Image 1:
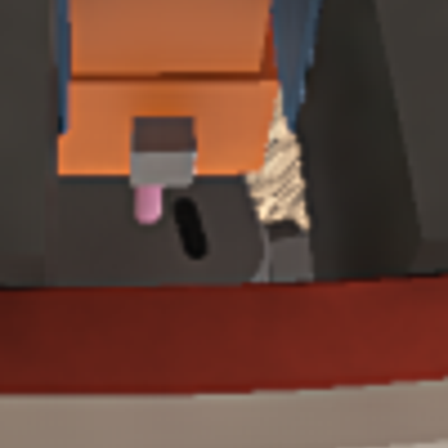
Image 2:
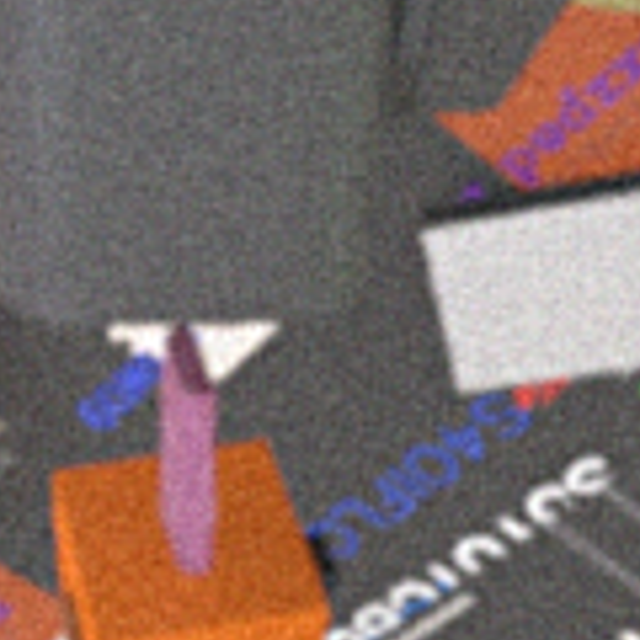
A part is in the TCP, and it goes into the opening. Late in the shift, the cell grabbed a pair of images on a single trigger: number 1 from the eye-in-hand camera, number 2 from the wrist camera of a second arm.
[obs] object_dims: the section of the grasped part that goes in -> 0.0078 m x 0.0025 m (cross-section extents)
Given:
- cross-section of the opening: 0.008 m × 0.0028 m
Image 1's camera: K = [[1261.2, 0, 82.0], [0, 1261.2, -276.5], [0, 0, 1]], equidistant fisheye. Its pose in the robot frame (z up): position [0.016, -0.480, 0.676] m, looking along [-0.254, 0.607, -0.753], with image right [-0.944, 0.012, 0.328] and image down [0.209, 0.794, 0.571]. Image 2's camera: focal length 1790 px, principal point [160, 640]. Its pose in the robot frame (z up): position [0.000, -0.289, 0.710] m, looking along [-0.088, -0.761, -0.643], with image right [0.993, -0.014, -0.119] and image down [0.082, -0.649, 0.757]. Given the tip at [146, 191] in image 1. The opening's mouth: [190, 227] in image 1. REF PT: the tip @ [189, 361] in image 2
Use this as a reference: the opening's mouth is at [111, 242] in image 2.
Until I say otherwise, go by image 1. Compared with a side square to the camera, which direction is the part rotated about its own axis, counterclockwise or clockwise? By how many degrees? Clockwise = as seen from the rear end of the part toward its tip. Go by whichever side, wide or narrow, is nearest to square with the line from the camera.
5 degrees counterclockwise
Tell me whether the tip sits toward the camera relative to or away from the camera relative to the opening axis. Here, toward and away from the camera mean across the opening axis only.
Toward
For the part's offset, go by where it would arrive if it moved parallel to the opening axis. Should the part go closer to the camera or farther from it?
Farther
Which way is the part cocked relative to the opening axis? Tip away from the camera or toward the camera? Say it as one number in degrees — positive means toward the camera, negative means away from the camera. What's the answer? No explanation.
0
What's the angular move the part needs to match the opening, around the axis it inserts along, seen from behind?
11 degrees counterclockwise
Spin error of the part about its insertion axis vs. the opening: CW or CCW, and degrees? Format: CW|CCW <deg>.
CW 11
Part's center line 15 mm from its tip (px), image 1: [152, 104]
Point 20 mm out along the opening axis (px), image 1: [203, 122]
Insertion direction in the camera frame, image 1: [0.00, 0.80, 0.60]
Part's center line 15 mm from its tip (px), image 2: [186, 513]
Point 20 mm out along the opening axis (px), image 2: [117, 463]
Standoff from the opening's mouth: 10 mm
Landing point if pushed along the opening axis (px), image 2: [191, 245]
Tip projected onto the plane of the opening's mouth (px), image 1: [142, 239]
